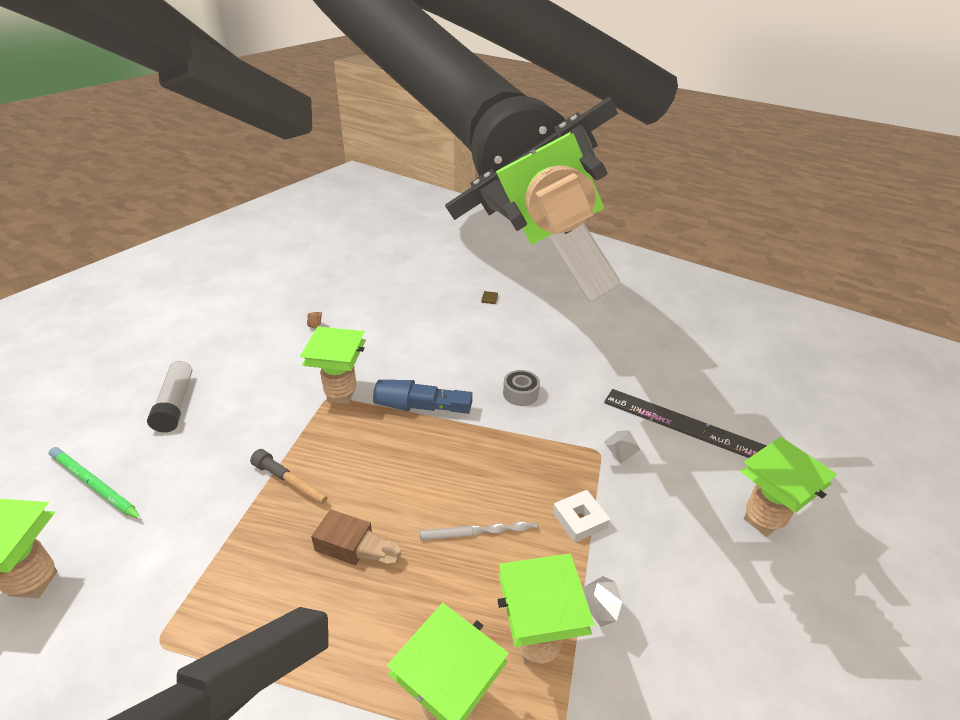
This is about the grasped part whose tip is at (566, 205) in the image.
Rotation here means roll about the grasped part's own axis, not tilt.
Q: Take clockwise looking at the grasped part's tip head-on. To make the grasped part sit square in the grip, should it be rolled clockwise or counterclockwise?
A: Counterclockwise
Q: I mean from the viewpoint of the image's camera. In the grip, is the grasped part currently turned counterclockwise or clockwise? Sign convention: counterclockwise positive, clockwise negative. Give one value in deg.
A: -5
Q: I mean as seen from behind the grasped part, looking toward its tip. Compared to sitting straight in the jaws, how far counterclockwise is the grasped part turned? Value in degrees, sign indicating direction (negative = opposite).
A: 5
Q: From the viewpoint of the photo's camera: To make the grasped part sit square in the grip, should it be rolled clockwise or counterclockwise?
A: Counterclockwise
